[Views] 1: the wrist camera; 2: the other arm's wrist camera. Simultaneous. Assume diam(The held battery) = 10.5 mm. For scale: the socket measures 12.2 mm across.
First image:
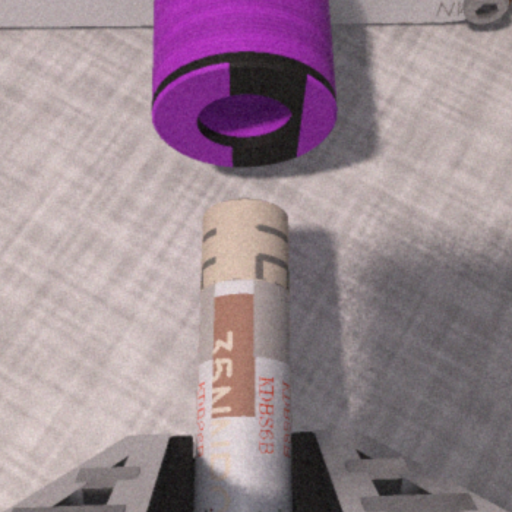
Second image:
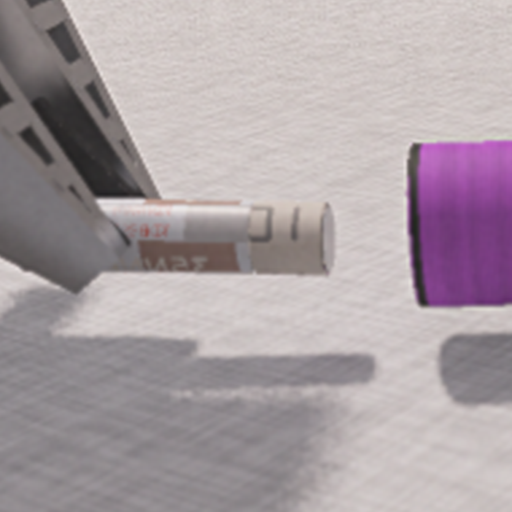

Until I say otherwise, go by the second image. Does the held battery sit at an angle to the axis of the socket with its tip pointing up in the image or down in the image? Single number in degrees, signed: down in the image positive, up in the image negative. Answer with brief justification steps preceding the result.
Tip at (329, 239)
20 mm back along its center line: (189, 237)
If it were straight, that would be at (189, 243)
The difference has a component of 6.1 px up in the image
At about 7.08 px/mm, that's 6.1 / 7.08 = 0.9 mm
Its back end leans asin(0.9 / 20) = 3° that way, so its tip points down in the image
Answer: 3
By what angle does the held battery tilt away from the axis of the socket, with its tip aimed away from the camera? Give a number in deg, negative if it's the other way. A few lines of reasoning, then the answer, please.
Tip at (329, 239)
20 mm back along its center line: (189, 237)
If it were straight, that would be at (189, 243)
The difference has a component of 0.8 px away from the camera
At about 1.9 px/mm, that's 0.8 / 1.9 = 0.4 mm
Its back end leans asin(0.4 / 20) = 1° that way, so its tip points toward the camera
Answer: -1
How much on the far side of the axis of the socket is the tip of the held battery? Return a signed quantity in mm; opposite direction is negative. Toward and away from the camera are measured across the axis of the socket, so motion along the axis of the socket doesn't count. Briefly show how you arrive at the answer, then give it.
The second image: tip at (329, 239), socket at (415, 226)
The first image: tip at (245, 217), socket at (245, 123)
Let g be the gap along the axis, d the offset away from the second image's camera, and s the offset downward in the second image
s ≈ 1.4 mm
In the second image it looks 12.3 mm out along the axis: 0.99 g - 0.1 d = 12.3
In the first image it looks -0.2 mm across the axis (right is positive): -0.96 d + 0.29 s = -0.2
Solving: g = 12.5 mm, d = 0.6 mm
Answer: 0.6
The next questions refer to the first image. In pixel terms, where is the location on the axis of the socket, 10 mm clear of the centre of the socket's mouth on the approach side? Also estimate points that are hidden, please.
(247, 193)
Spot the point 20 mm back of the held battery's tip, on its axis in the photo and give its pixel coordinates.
(244, 375)
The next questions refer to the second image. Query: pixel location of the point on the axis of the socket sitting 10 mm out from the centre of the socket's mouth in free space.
(345, 228)
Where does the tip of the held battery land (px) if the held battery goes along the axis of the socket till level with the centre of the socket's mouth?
(416, 236)
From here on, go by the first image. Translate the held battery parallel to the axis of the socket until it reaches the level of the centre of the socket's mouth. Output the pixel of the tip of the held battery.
(243, 129)
